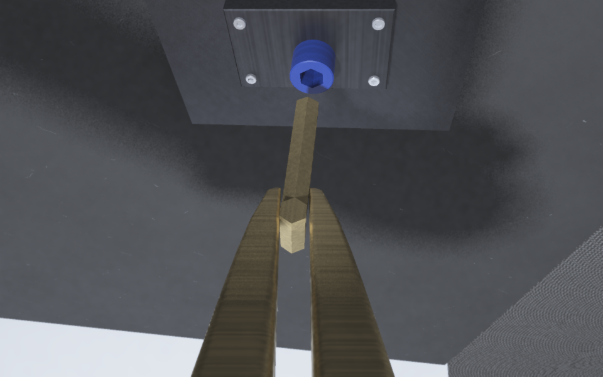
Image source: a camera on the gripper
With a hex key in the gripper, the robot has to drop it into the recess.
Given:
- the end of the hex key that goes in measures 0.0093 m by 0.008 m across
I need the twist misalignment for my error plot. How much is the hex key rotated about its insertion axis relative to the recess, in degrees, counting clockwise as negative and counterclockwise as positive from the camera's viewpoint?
-5°
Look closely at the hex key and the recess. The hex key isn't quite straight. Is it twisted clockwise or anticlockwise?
clockwise
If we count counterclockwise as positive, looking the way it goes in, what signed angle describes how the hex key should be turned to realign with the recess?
5°
